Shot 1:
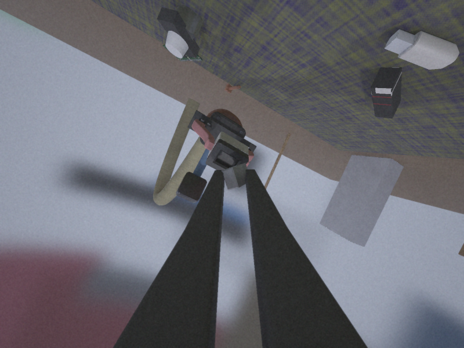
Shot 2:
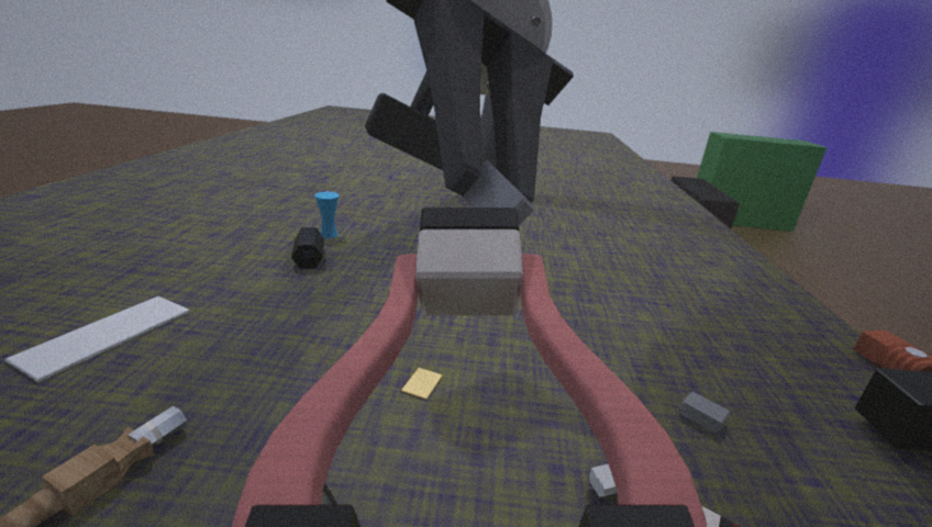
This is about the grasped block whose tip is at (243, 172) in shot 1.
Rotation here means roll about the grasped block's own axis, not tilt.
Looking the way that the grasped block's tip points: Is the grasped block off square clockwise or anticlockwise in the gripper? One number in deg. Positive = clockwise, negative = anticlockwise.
-18
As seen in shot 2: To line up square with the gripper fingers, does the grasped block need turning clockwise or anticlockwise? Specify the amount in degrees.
Anticlockwise, 18 degrees
